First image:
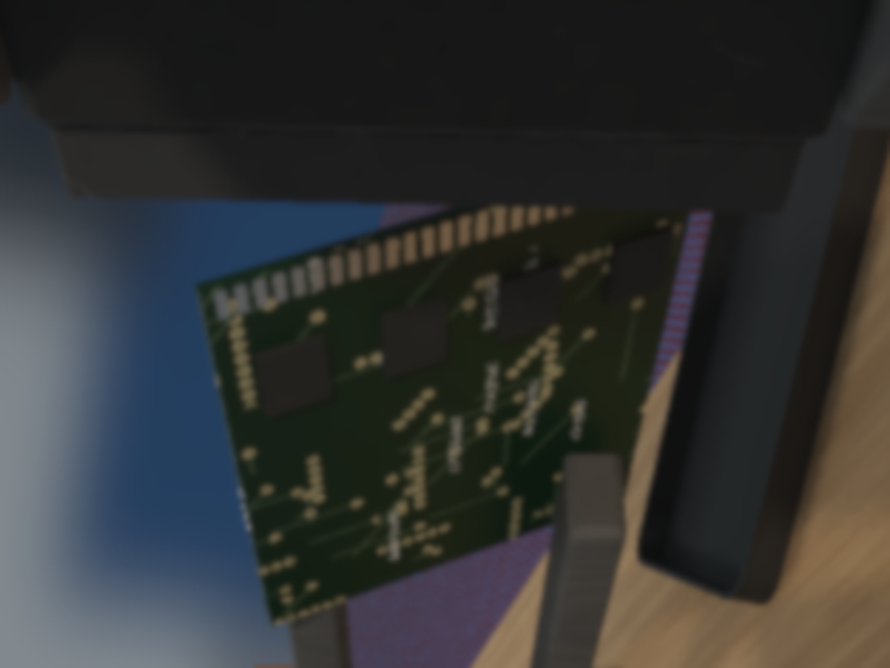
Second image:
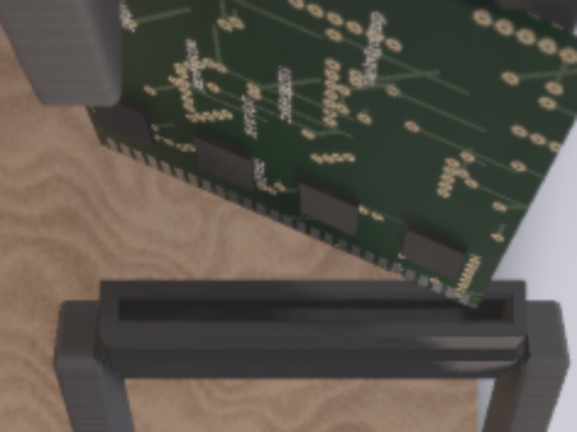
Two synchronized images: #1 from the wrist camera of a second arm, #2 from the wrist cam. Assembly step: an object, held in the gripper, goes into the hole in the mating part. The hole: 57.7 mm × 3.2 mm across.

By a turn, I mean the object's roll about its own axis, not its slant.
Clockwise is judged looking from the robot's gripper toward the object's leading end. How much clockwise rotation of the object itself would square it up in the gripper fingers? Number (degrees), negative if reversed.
-24
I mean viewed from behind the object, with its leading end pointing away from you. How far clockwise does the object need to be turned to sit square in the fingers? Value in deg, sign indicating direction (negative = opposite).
-24
